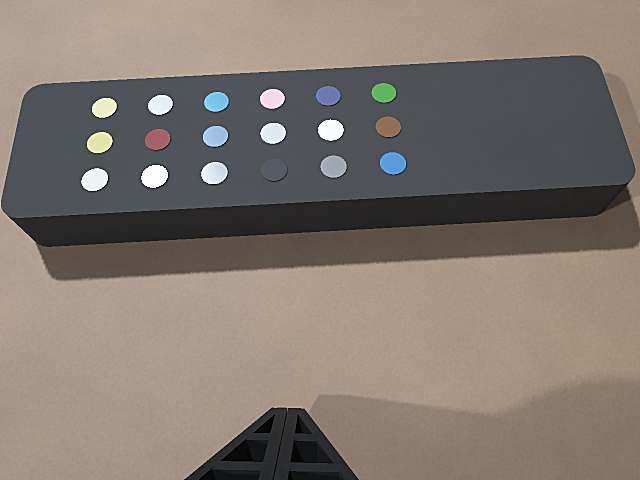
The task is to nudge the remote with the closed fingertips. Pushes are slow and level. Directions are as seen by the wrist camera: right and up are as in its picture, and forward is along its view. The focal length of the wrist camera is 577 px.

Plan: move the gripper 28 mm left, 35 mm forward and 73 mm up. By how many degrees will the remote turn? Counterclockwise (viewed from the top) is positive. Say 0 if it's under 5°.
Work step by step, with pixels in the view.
The push goes from (288, 426) to (199, 140).
In the view, it goes mostly up.
The center of mass is at (317, 149).
The push's line passes left of the center of mass.
Pushing up, left of the center of mass, turns it clockwise.
Answer: -20
